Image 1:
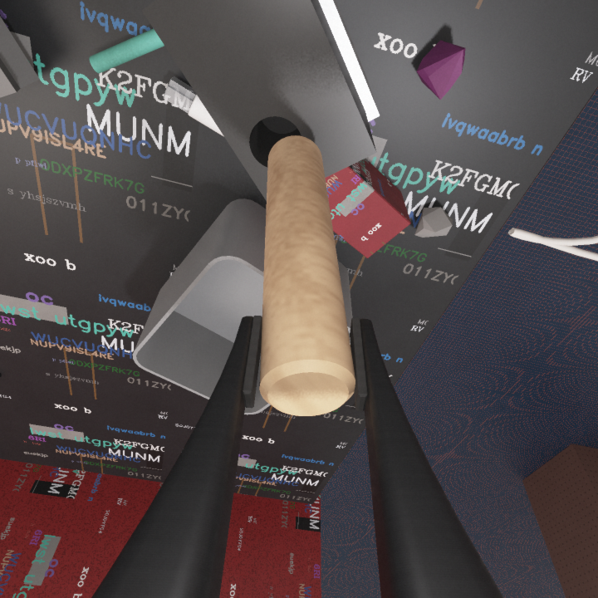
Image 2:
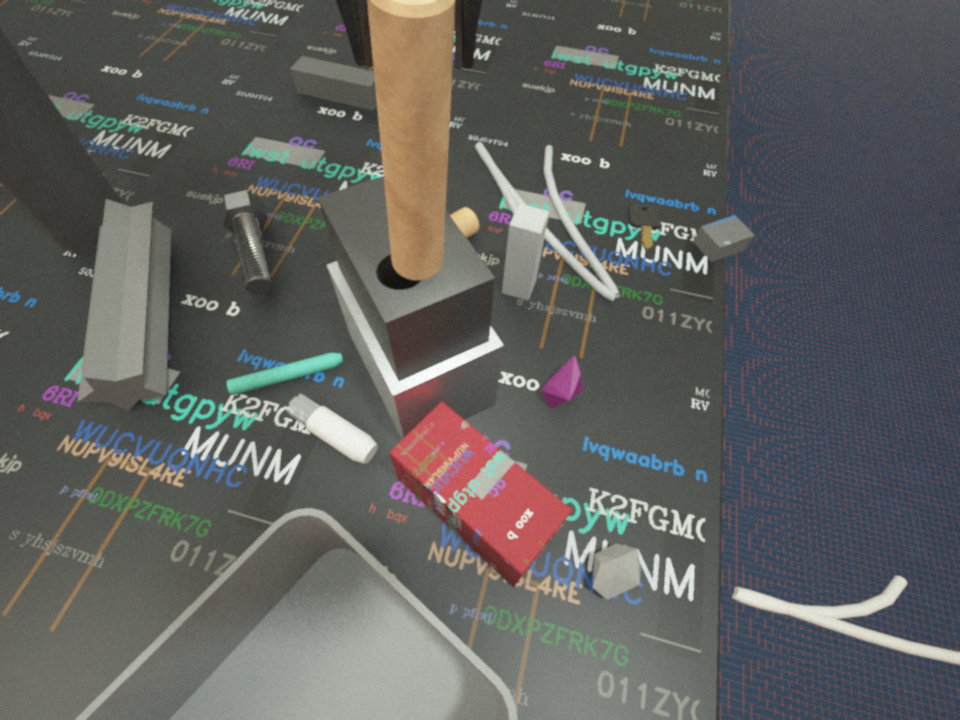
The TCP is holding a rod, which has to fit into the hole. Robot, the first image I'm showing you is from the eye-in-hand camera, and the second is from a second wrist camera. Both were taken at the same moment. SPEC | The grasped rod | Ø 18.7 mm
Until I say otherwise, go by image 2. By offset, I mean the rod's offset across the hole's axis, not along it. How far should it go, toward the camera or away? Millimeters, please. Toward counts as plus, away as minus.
-3.5 mm
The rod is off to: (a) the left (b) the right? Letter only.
b
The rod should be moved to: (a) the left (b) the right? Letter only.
a
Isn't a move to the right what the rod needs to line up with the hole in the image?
No
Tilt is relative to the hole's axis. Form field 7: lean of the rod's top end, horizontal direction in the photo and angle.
Right, 3°
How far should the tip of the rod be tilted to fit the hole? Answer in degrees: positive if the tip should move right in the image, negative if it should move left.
+3°
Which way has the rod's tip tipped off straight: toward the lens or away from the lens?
Away from the lens, by 4°.
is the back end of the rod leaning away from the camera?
no
